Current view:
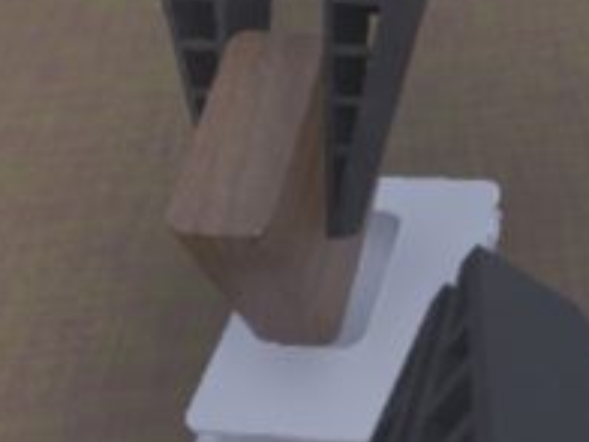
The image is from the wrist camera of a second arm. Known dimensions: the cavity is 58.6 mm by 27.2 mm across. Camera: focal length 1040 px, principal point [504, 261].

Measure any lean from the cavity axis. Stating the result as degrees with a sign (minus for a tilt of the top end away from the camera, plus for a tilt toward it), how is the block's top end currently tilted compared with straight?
+18°
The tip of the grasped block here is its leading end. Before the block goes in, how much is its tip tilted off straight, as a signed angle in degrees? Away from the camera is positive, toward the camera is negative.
+18°
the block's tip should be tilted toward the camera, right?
yes
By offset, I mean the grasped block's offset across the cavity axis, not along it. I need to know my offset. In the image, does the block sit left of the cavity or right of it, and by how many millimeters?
Left of it, 4 mm
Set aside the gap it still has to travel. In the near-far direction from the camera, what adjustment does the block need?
Move it farther from the camera.
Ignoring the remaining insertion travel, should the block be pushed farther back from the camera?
Yes.
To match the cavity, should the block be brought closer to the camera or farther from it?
Farther
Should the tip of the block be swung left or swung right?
It should be swung left.
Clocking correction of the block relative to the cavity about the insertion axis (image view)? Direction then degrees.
CCW 4 deg
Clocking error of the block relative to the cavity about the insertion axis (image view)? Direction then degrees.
CW 4 deg
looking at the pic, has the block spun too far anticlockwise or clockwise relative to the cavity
clockwise
